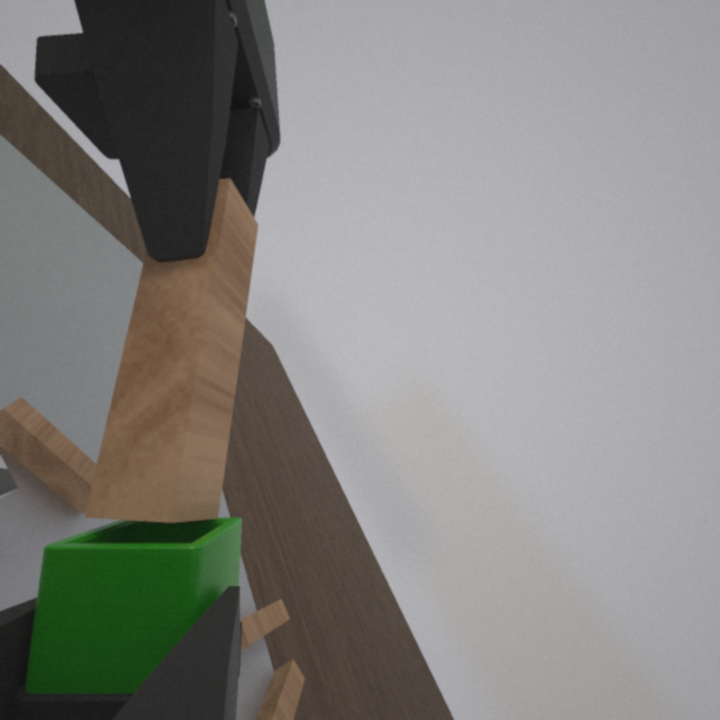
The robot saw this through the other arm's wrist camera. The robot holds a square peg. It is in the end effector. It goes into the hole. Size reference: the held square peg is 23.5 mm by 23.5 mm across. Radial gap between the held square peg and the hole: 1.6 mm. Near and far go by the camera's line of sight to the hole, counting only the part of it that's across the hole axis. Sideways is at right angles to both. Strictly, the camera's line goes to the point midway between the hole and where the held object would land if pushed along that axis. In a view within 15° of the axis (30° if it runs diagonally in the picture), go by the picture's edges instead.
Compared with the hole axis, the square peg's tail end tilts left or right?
Right

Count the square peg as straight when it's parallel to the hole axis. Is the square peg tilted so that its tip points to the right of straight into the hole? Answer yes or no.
no

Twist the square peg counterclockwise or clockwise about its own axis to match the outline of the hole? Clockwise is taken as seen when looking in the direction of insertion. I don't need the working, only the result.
Counterclockwise

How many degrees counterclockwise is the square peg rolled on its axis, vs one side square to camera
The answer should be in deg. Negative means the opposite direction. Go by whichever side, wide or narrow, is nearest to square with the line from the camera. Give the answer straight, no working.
-33

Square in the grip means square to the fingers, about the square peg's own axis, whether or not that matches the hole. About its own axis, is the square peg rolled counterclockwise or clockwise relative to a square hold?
Clockwise

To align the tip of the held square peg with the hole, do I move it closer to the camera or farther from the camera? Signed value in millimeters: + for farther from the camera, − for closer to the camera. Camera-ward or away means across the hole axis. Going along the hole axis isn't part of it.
-5

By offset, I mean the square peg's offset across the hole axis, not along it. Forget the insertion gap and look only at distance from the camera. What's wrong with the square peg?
Too far from the camera.

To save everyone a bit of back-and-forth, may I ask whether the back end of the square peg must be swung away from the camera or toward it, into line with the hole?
Toward

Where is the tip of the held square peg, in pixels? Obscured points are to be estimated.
(156, 518)

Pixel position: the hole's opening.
(157, 529)

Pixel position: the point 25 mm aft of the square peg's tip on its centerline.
(173, 425)

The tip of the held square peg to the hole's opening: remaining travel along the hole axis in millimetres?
2 mm

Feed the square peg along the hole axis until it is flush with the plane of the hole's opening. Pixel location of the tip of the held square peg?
(155, 525)

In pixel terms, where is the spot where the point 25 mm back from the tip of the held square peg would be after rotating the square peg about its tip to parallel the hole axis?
(164, 423)
